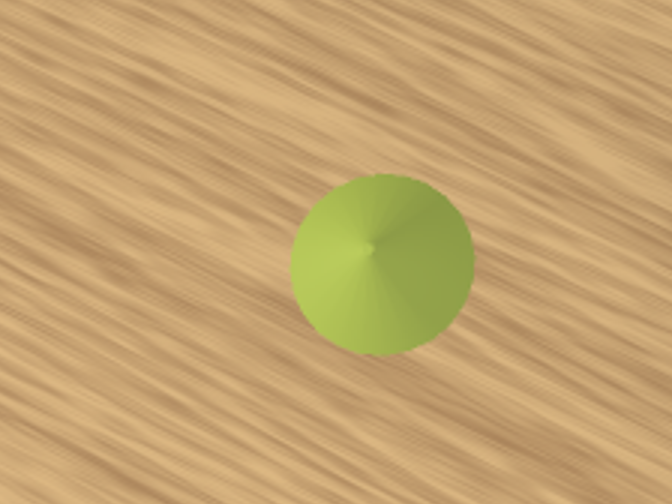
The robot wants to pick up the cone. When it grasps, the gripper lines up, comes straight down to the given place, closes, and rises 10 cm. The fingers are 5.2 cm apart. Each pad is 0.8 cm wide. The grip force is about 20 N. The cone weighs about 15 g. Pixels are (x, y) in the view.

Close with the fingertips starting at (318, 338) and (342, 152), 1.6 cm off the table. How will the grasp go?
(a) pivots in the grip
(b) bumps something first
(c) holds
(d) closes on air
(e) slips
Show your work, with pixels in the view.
Way in: clear.
The fingers overlap it by 0.1 cm from their tips.
They meet a corner or a slope.
That's too steep for friction to hold.
Answer: e
